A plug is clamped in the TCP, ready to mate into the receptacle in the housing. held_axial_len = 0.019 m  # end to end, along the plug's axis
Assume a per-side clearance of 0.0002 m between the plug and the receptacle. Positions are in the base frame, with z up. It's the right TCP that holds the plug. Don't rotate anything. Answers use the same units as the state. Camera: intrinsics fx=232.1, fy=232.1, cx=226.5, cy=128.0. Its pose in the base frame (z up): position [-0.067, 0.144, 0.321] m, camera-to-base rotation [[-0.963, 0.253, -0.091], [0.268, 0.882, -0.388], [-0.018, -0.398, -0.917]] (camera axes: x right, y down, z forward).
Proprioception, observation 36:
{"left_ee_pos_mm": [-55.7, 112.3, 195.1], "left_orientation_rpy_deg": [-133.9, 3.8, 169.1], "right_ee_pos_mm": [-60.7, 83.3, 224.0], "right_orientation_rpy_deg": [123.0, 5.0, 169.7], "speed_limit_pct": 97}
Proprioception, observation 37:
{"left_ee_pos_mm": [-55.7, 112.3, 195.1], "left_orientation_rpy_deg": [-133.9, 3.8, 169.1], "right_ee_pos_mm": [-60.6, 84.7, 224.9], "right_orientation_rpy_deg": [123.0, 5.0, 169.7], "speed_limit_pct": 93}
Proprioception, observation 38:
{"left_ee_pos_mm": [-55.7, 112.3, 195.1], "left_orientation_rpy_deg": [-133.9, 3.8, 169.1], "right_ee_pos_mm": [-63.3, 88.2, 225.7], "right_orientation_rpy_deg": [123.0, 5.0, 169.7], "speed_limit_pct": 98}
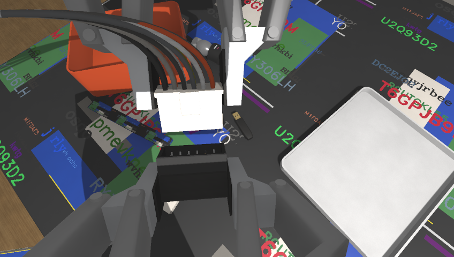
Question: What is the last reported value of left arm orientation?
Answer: [-133.9, 3.8, 169.1]
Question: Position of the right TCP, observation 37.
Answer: [-60.6, 84.7, 224.9]
